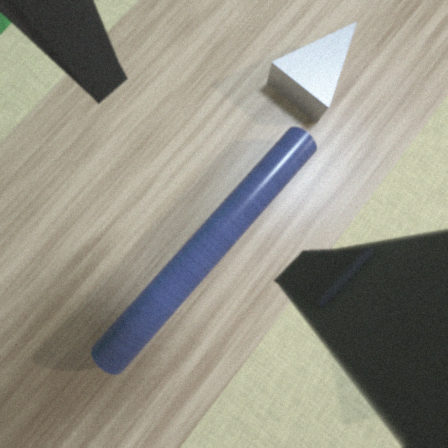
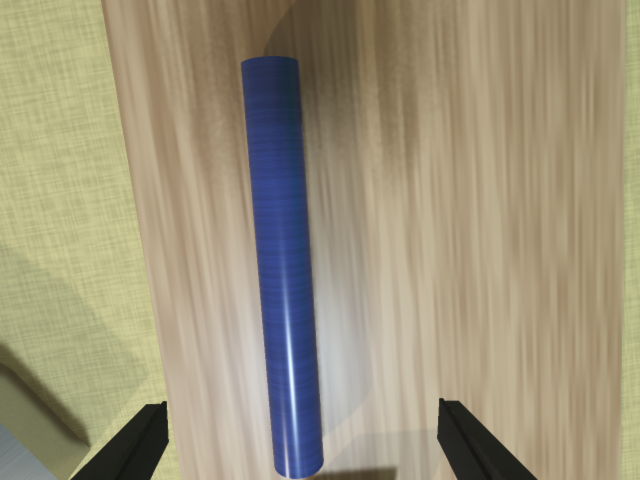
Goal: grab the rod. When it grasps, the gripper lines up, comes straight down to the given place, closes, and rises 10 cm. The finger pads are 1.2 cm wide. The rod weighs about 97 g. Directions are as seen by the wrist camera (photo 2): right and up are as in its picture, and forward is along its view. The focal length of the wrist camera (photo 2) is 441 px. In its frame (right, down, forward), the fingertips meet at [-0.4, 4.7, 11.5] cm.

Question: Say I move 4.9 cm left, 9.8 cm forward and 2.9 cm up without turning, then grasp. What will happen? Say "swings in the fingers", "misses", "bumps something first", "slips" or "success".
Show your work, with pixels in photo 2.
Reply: Open fingertips: [135, 277] and [282, 276]
Their height above the table: 1.5 cm
Way in: a finger hits the rod at [283, 270].
Answer: bumps something first

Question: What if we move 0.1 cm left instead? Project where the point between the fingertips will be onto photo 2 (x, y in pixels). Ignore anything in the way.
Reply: [301, 419]
